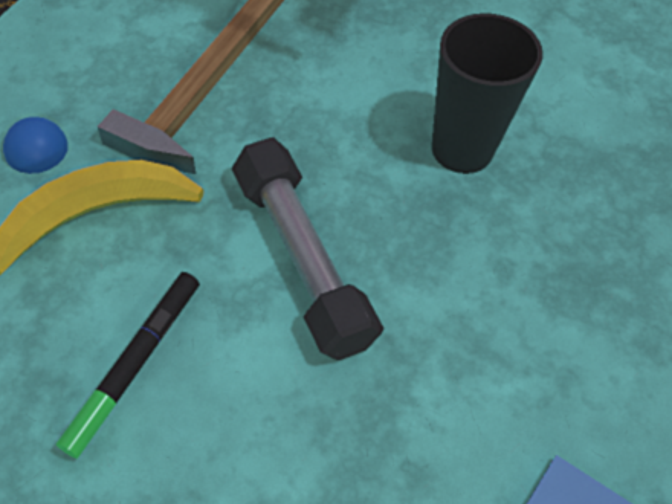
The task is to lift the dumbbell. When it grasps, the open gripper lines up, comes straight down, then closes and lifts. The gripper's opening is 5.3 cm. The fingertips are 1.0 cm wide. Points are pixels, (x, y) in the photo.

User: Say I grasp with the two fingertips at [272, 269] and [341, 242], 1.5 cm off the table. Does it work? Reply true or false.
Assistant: true
